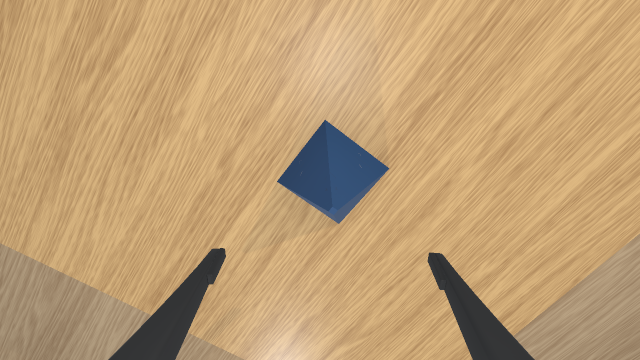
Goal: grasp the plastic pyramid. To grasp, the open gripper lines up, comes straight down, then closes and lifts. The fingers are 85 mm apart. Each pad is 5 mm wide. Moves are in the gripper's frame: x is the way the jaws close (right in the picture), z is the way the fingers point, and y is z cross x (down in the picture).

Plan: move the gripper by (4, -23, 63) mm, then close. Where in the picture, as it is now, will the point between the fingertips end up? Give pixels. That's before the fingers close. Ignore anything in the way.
(334, 152)

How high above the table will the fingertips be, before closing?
26 mm

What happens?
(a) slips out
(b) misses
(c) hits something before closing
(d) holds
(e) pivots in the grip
b

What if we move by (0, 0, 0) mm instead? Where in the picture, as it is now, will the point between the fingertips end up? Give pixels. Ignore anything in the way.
(325, 254)

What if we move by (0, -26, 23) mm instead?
(327, 176)

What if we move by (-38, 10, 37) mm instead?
(255, 227)

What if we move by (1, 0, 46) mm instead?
(328, 204)

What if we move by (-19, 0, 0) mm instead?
(281, 253)

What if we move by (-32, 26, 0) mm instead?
(253, 300)

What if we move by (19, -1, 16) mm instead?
(368, 233)

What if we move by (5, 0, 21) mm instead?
(337, 228)
